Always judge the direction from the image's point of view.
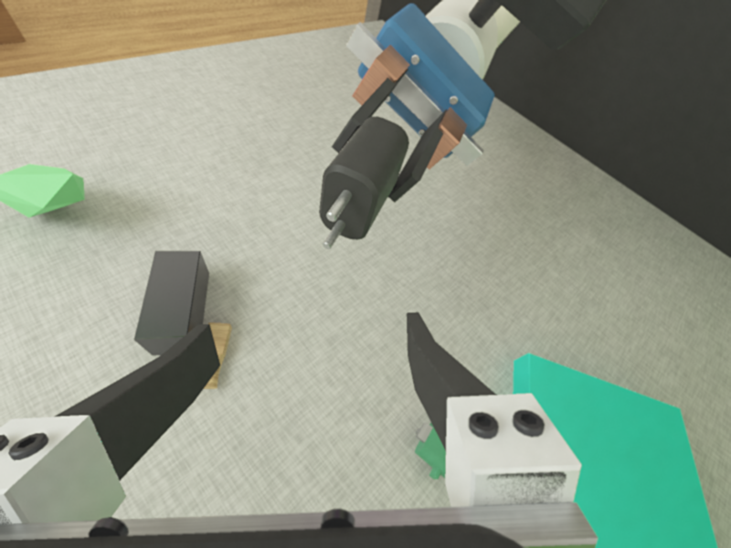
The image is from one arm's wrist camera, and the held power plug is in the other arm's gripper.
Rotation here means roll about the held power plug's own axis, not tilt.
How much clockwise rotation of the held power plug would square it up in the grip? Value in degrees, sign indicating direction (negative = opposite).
22
